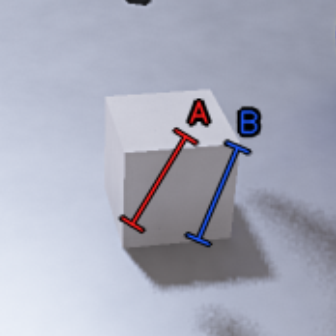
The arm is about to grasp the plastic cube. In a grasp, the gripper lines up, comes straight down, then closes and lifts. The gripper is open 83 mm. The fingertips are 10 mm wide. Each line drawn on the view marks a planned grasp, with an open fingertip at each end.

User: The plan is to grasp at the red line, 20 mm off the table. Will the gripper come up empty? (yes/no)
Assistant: no
